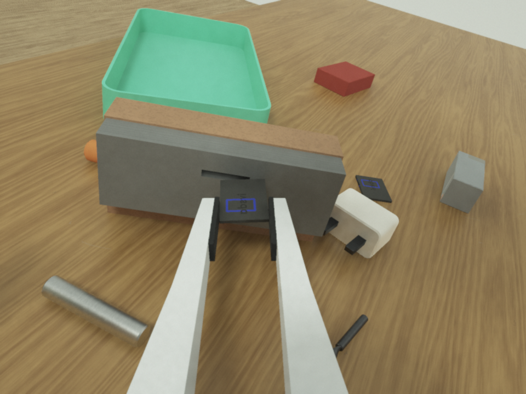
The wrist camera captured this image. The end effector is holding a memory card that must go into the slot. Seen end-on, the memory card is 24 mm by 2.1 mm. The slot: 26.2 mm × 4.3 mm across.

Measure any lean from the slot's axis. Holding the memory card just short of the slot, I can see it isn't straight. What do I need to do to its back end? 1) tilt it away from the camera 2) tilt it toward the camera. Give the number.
2

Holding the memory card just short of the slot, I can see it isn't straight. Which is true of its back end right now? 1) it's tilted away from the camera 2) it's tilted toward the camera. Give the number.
1

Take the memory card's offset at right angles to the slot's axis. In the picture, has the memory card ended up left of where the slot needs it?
No

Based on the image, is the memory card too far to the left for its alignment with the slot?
No

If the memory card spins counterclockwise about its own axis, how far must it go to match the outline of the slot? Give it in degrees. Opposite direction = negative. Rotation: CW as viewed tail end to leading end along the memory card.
-10

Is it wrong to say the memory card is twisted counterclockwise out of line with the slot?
No

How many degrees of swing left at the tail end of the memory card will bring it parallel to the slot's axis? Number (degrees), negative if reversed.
3

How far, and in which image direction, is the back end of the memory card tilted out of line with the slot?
3° to the right

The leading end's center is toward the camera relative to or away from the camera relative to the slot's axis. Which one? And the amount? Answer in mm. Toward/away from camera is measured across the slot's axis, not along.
away, 1.1 mm

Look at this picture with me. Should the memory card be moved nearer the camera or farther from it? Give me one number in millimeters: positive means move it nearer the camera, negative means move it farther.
+1.1 mm

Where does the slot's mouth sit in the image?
(225, 176)

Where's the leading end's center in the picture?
(242, 180)

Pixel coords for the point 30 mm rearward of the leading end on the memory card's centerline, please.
(244, 218)

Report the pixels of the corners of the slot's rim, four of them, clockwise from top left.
(201, 169), (250, 177), (248, 183), (200, 176)

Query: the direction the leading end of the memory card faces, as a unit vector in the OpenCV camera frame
[-0.06, -0.65, 0.76]

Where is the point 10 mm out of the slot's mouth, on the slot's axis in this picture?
(224, 187)

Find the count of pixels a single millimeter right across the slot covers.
1.9

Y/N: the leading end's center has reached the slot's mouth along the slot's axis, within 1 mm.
yes

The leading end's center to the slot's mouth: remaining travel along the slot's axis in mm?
0.9 mm

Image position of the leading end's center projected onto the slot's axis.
(225, 177)

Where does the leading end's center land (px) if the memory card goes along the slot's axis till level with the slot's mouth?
(242, 179)
